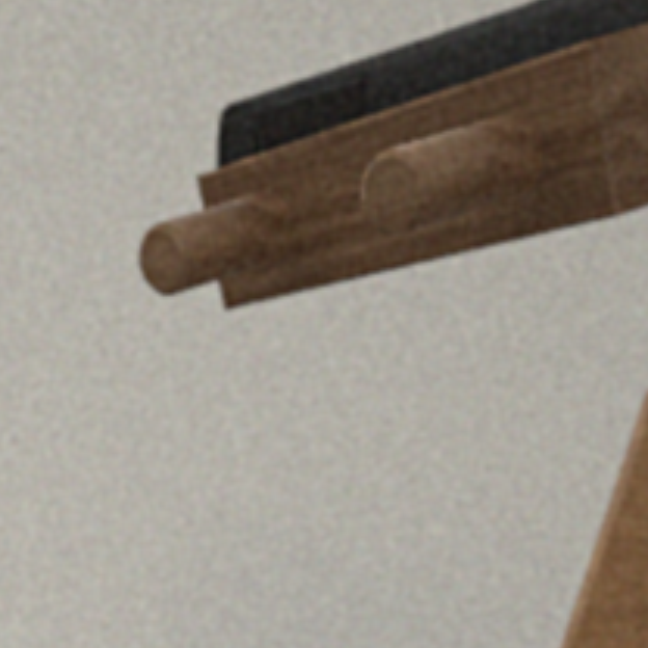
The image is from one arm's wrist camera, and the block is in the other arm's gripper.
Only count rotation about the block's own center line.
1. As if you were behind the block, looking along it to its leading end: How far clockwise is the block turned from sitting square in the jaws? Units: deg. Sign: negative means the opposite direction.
+16
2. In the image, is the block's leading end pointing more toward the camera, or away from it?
toward
